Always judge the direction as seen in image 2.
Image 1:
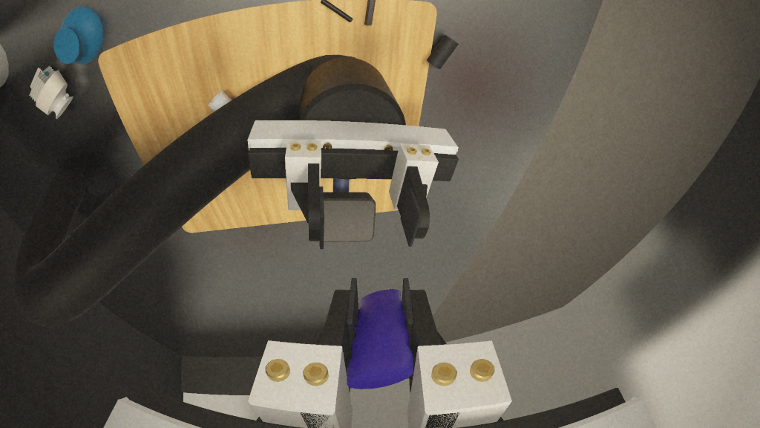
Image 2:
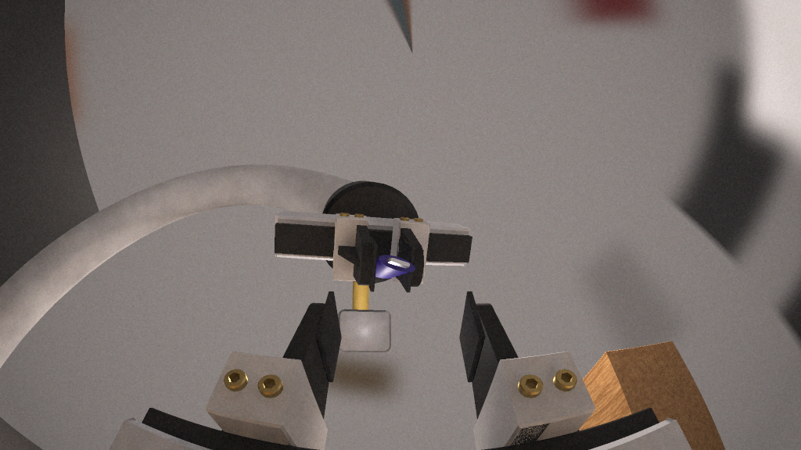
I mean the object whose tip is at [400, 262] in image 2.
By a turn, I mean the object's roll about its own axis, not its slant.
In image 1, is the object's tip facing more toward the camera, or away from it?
away

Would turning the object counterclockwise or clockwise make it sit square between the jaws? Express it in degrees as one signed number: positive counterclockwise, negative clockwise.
16
